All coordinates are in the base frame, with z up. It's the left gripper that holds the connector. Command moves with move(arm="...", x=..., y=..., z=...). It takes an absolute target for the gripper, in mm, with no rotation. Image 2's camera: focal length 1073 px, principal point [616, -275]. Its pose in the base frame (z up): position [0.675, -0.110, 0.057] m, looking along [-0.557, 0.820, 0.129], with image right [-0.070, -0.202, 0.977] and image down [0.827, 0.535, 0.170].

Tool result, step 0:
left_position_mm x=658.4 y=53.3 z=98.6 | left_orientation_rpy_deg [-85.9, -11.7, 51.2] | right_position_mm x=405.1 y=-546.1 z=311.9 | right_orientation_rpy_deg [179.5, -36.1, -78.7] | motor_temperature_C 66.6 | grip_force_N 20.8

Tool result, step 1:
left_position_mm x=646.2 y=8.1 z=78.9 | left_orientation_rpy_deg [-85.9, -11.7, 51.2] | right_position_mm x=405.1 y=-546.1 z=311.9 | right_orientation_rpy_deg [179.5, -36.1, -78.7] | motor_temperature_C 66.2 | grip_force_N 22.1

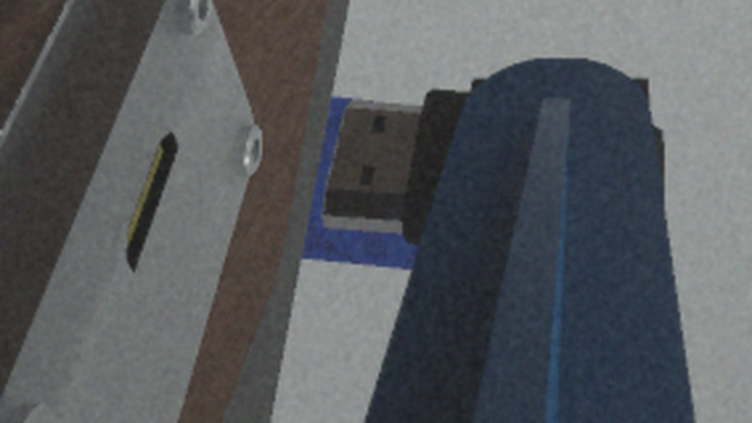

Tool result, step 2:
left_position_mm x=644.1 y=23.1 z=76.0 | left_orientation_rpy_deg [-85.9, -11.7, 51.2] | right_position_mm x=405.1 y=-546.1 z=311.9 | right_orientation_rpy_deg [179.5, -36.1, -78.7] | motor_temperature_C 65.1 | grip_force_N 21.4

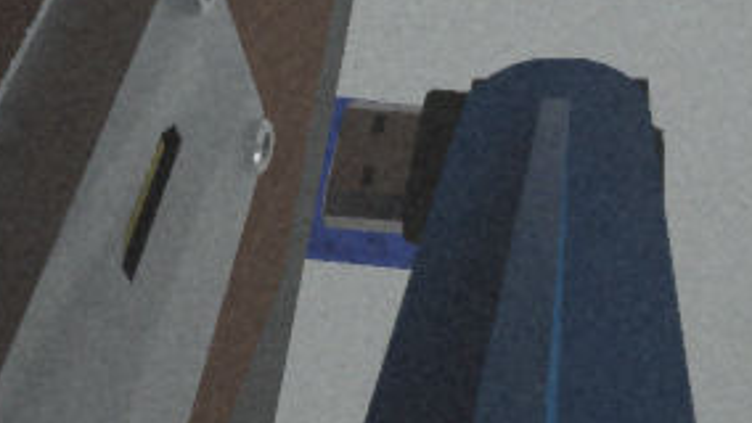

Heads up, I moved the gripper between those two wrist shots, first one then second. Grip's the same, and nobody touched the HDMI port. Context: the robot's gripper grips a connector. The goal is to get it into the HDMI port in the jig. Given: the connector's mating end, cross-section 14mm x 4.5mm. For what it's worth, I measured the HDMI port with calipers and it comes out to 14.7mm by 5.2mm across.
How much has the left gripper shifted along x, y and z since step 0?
x=-14.3 y=-30.2 z=-22.6
